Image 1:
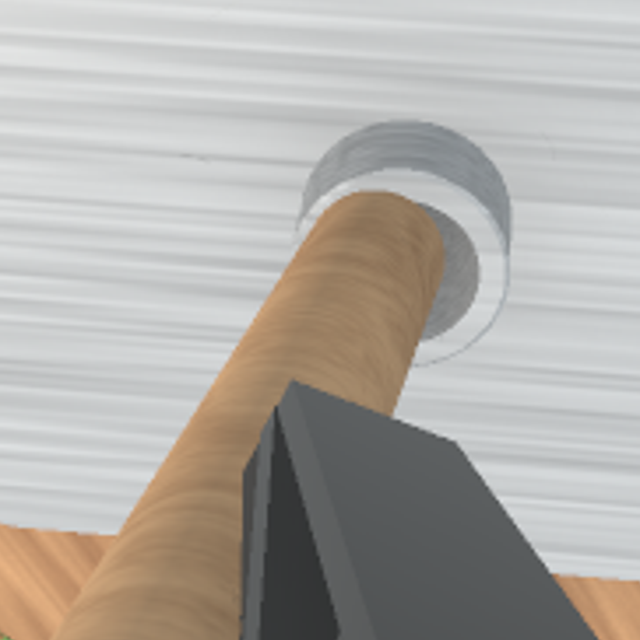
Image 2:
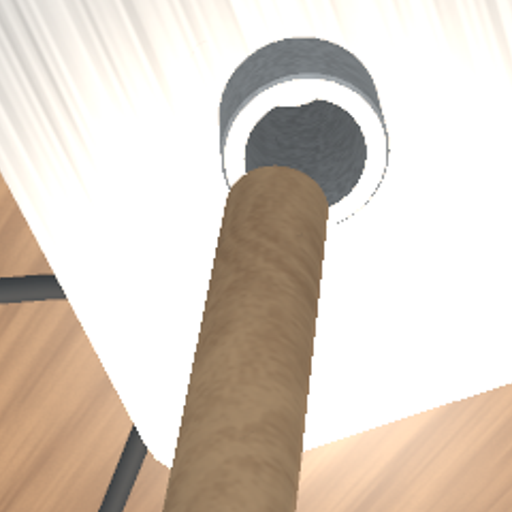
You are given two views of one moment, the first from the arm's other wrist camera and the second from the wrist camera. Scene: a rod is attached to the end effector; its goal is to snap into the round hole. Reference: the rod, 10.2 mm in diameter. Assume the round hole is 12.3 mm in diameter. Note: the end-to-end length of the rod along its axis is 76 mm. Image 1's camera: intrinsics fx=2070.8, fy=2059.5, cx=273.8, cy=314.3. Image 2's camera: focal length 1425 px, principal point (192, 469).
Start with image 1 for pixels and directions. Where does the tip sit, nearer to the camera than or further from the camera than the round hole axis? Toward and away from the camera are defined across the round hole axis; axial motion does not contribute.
nearer
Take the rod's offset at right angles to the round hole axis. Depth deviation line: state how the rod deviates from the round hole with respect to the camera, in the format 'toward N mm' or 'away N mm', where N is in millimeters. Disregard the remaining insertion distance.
toward 4 mm
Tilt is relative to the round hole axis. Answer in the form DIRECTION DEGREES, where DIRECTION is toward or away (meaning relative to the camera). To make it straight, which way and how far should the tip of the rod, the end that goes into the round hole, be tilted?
toward 10
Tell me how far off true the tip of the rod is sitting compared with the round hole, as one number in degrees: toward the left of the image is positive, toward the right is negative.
-5°
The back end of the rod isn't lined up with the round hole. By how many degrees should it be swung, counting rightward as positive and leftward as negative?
+5°
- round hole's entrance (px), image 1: (399, 273)
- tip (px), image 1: (375, 257)
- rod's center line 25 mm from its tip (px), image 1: (324, 361)
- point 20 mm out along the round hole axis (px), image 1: (383, 400)
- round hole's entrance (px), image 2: (305, 156)
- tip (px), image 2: (276, 210)
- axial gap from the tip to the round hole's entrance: 6 mm
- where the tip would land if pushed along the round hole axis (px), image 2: (273, 185)
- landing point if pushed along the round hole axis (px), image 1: (380, 224)
